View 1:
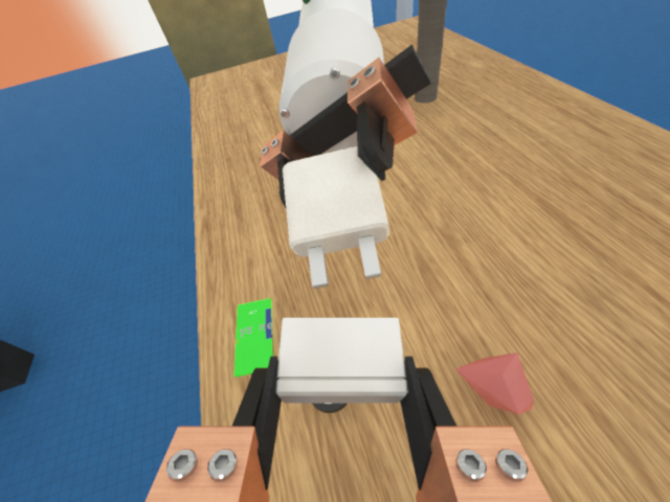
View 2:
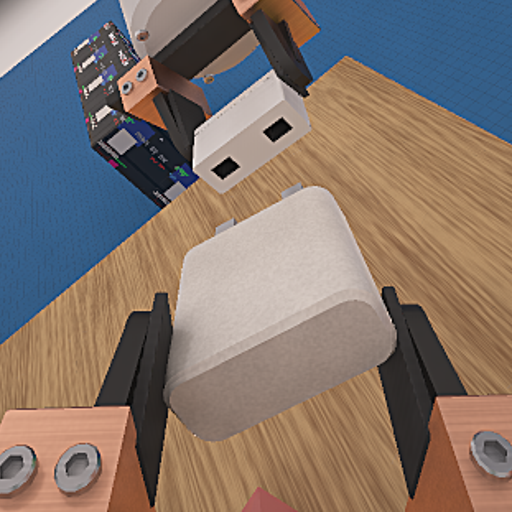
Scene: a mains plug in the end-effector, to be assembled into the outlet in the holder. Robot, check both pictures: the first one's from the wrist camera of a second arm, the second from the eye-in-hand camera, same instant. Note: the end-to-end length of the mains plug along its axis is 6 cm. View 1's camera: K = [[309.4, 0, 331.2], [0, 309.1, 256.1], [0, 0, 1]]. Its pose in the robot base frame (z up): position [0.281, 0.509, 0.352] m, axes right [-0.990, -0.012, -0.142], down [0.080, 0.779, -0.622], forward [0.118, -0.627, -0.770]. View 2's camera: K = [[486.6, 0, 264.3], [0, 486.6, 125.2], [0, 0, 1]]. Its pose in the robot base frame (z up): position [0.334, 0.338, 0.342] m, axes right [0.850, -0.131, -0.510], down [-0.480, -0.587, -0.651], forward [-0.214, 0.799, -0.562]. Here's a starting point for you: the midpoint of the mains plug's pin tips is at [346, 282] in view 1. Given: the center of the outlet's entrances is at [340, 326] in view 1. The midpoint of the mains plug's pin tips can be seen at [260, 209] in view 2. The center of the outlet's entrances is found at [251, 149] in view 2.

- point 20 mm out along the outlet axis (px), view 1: [339, 277]
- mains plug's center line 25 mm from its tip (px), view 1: [338, 228]
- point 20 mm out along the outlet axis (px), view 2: [255, 189]
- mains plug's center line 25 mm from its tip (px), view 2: [266, 258]
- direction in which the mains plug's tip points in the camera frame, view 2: [-0.07, -0.32, 0.95]
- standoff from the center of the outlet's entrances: 21.3 mm
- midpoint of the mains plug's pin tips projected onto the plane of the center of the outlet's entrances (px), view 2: [255, 165]
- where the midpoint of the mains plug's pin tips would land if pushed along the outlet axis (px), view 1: [348, 332]
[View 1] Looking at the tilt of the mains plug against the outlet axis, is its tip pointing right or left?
right
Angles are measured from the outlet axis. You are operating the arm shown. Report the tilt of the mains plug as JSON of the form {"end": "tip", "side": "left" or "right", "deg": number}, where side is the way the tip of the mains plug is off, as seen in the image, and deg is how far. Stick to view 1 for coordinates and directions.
{"end": "tip", "side": "right", "deg": 7}
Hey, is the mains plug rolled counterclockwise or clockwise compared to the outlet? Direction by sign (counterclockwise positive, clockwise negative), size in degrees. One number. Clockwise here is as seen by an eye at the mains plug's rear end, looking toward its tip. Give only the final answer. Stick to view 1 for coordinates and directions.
-11
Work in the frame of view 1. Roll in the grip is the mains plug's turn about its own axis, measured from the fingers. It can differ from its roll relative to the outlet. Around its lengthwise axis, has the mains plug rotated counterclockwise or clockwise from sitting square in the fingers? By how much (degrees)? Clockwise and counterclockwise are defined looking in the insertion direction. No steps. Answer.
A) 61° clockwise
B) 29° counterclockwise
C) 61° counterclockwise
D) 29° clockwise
B
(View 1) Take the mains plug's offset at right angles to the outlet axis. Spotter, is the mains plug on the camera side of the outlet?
No
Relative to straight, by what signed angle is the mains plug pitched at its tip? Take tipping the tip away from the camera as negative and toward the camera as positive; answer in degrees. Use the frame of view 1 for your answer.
-12°
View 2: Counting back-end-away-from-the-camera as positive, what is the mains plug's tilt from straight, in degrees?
-14 degrees
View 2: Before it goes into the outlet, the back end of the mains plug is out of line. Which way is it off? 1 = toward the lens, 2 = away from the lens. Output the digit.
1
